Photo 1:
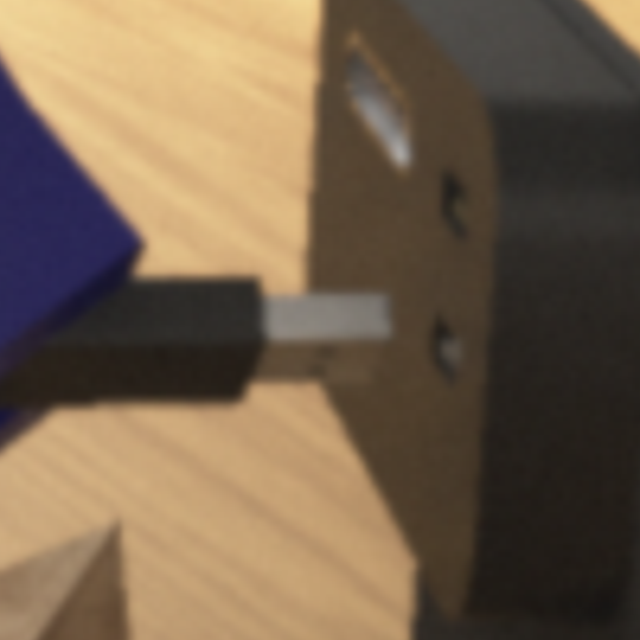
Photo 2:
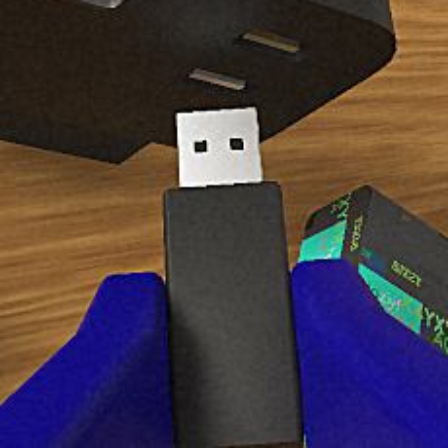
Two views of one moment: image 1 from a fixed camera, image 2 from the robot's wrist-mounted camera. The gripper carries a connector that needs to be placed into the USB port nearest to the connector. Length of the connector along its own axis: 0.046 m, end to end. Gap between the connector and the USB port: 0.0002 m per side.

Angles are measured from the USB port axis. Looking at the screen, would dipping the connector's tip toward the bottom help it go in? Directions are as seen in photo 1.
Yes
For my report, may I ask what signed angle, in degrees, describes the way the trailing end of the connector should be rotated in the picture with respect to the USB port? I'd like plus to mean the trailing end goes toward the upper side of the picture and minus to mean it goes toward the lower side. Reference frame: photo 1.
+2°
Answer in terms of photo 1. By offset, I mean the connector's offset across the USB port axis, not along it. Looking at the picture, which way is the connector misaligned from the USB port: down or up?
Up
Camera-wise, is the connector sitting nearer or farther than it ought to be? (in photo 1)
farther
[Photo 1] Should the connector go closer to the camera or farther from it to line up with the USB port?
Closer
